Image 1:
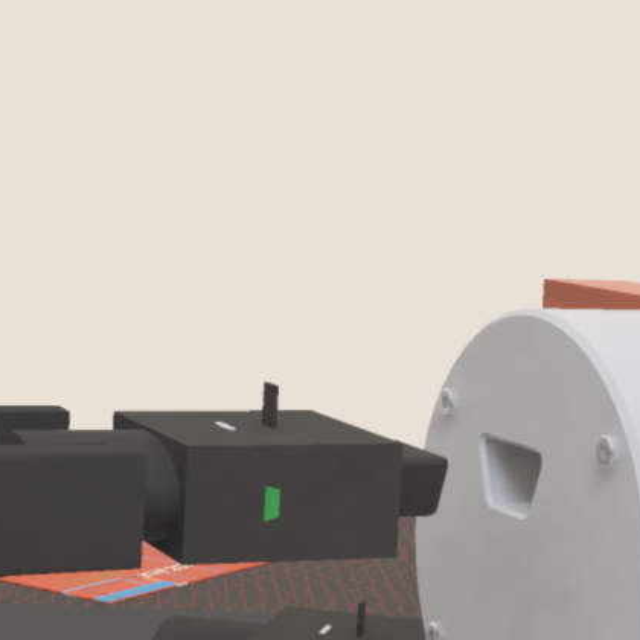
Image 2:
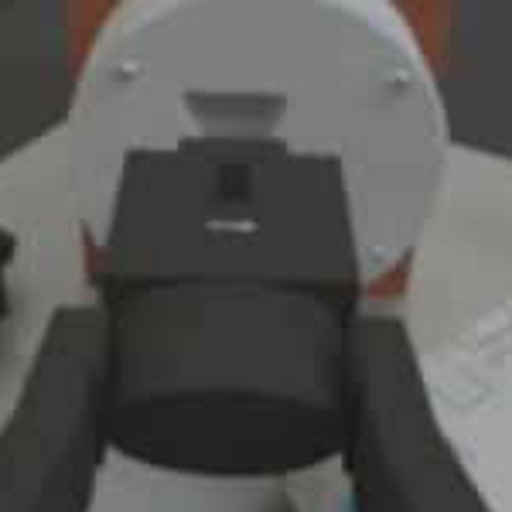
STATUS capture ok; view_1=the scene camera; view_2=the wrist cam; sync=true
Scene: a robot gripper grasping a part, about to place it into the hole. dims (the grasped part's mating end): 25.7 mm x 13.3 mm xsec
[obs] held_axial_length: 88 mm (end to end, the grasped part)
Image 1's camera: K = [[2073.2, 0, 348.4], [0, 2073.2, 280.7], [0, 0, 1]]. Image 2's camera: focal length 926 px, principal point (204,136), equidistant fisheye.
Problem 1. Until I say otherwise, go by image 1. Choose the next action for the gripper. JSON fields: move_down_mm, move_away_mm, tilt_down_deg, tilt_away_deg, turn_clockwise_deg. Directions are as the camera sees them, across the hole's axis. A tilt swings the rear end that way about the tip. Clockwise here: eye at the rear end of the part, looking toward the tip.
{"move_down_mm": 0.0, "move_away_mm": 0.0, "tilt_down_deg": 0, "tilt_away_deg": 0, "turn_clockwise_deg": 0}
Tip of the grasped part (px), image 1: (421,478)
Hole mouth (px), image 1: (508,477)
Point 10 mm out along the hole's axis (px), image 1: (467,478)
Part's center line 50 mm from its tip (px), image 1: (198,483)
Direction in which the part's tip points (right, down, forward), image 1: [0.91, 0.02, 0.41]
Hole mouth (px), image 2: (233,119)
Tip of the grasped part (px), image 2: (232,160)
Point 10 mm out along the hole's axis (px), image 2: (233,138)
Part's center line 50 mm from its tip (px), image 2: (229,290)
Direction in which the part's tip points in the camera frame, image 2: [0.04, -0.48, 0.88]
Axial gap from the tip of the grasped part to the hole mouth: 21.0 mm
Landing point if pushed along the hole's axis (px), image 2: (233,119)
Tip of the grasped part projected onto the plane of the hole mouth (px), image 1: (508,477)
